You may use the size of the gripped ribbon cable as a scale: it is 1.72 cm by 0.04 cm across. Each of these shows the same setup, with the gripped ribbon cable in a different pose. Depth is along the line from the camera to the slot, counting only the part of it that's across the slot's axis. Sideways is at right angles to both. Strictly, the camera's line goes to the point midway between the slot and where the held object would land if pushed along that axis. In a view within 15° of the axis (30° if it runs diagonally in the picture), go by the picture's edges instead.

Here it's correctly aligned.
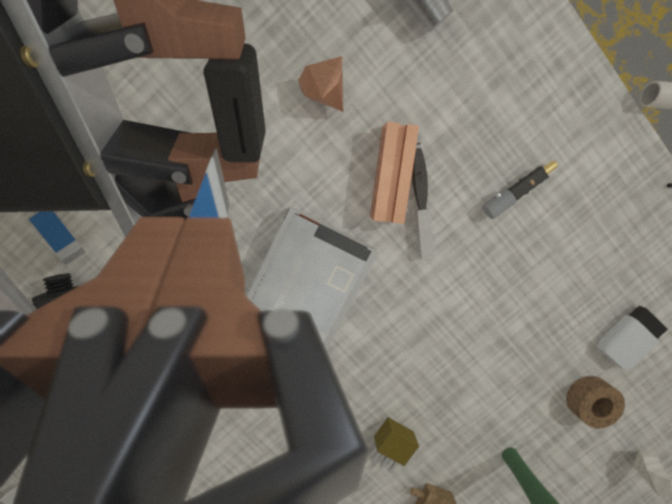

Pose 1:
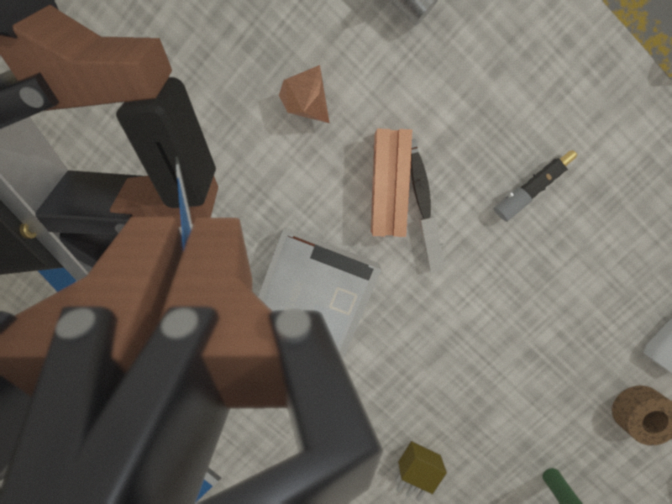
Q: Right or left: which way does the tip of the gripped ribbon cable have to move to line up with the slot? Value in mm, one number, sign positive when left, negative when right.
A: +4.0

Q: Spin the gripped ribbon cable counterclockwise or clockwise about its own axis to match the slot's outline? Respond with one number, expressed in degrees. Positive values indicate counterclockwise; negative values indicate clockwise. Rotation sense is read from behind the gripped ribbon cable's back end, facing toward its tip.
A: +10.6

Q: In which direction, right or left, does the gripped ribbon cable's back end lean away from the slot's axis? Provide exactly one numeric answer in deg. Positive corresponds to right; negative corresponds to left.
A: +12.9
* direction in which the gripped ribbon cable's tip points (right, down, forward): [-0.33, -0.64, 0.70]
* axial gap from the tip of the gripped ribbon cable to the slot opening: 7.3 mm

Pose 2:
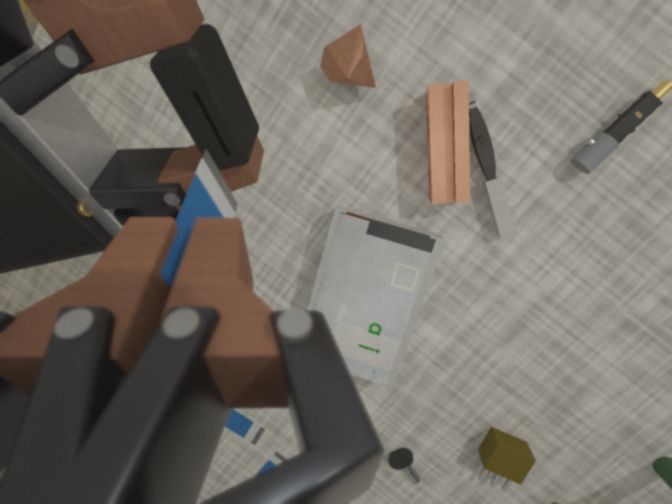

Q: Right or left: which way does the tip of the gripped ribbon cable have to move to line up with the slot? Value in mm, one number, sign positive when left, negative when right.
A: +7.0

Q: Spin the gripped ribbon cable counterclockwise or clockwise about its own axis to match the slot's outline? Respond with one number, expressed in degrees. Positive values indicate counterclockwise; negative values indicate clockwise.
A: +0.3

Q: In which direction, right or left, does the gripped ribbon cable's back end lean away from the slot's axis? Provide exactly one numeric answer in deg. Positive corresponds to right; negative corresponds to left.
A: +1.9
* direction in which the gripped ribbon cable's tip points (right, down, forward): [-0.02, -0.72, 0.69]
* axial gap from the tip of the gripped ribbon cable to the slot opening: 8.2 mm

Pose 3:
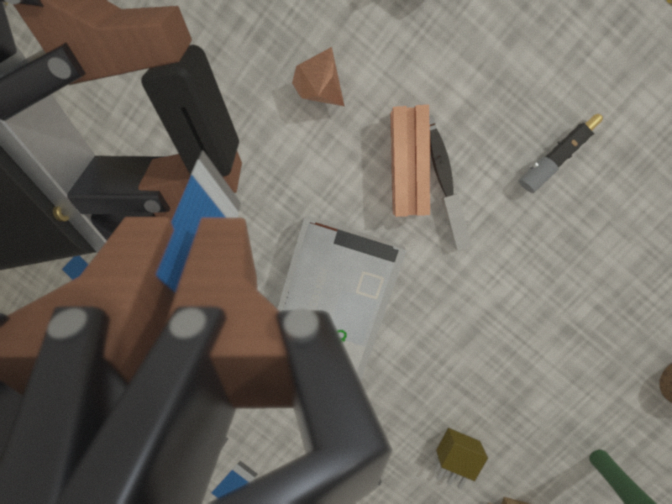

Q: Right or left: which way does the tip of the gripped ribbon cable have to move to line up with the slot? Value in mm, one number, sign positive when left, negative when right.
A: +8.8

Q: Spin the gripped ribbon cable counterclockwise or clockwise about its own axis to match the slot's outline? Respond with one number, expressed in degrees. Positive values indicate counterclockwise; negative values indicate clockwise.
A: -11.2

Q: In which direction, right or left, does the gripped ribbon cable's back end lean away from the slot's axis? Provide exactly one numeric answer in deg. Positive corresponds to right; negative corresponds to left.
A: -0.3
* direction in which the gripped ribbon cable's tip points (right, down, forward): [-0.02, -0.72, 0.69]
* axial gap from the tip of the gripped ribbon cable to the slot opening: 11.6 mm

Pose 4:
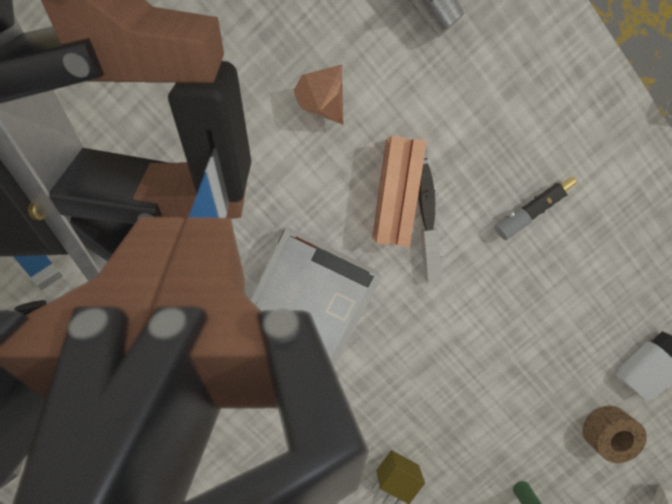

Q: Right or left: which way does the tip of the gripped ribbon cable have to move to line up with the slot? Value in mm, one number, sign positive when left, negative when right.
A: +2.4

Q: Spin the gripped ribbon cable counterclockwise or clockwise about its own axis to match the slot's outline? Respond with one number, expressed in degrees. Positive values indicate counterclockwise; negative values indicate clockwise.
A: 0.0

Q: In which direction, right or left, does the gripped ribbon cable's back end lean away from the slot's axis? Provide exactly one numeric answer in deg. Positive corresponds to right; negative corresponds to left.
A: +0.1
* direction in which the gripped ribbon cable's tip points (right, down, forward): [-0.02, -0.73, 0.69]
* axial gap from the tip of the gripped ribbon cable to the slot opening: 0.2 mm

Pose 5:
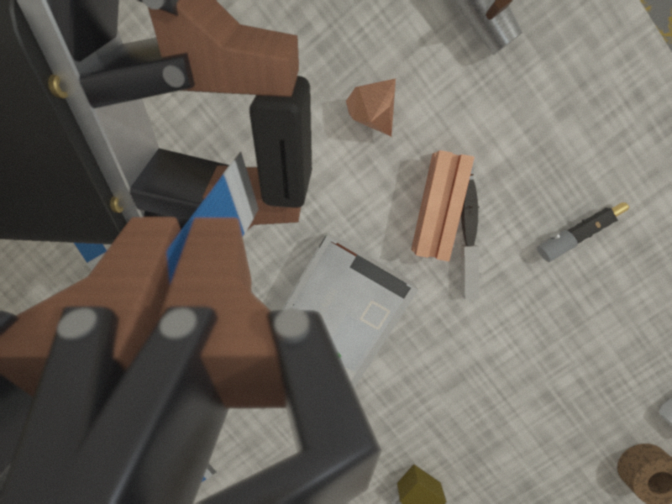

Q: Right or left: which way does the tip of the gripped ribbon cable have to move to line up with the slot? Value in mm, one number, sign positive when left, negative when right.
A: -7.2

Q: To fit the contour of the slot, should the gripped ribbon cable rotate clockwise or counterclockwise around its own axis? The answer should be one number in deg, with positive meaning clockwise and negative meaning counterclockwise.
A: +7.3

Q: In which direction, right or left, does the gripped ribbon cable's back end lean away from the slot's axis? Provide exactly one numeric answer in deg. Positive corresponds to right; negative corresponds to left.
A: -6.2
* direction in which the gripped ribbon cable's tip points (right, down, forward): [0.20, -0.69, 0.70]
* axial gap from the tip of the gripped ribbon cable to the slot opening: 5.0 mm

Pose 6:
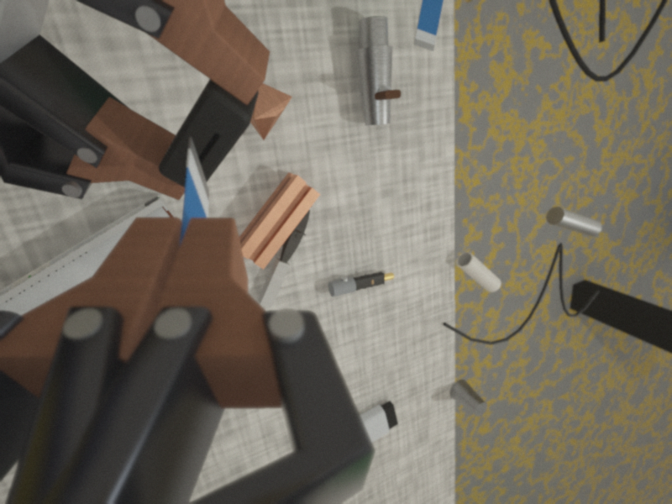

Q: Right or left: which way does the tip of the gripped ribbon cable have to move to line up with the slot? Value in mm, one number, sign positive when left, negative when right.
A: +0.5

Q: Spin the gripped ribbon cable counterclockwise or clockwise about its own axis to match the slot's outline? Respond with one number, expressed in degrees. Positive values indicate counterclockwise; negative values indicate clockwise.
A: -39.5

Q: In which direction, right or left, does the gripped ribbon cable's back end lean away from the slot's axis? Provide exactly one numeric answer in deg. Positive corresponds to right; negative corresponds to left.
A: +11.6
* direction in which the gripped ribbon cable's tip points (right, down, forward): [-0.16, -0.81, 0.57]
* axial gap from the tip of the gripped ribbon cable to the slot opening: 7.5 mm

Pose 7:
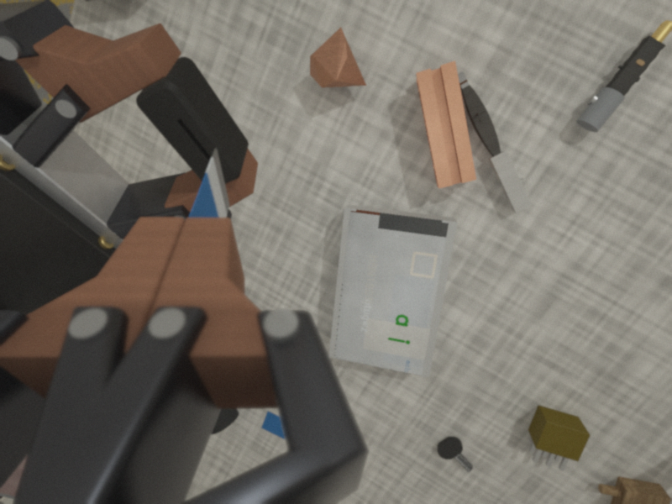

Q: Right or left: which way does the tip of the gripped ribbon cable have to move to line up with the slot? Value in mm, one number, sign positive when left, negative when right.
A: +7.5

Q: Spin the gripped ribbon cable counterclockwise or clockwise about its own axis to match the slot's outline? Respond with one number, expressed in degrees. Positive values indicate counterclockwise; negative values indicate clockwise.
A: +25.5

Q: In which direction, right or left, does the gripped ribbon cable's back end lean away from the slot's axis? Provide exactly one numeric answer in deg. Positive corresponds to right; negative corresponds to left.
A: 0.0
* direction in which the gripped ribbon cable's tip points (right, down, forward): [-0.02, -0.72, 0.69]
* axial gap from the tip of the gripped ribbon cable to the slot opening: 11.6 mm
